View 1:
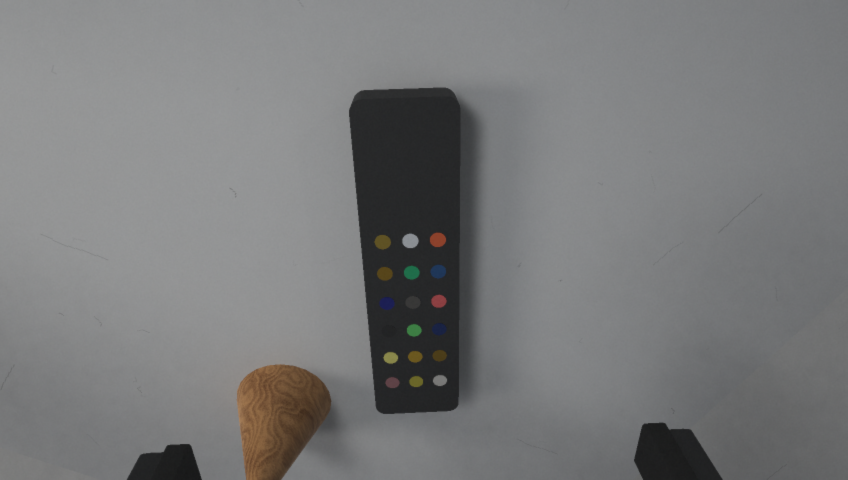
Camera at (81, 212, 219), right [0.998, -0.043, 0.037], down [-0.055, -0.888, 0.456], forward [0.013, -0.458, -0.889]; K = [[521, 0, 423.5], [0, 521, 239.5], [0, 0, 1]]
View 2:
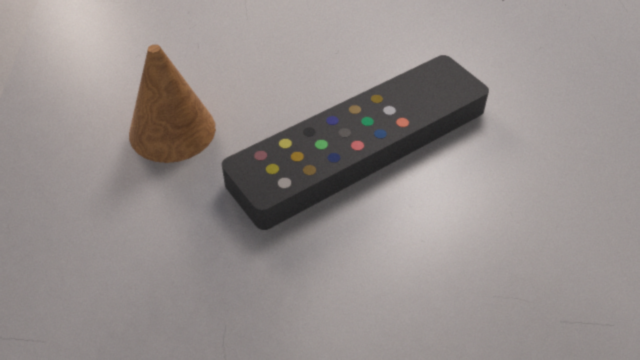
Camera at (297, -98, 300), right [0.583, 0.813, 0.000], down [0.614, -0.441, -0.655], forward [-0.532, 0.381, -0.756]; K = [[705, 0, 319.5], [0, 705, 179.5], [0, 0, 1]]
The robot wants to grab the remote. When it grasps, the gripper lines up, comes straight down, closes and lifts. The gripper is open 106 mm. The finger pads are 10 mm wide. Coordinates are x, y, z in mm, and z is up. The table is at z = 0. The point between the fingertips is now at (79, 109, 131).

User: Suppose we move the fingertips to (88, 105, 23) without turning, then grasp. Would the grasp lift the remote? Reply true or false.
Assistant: false

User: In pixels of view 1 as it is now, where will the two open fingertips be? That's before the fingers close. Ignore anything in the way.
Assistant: (310, 256) and (557, 247)

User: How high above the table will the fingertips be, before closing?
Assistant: 23 mm

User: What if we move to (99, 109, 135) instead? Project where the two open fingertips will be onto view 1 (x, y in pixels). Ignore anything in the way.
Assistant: (277, 472) and (728, 451)
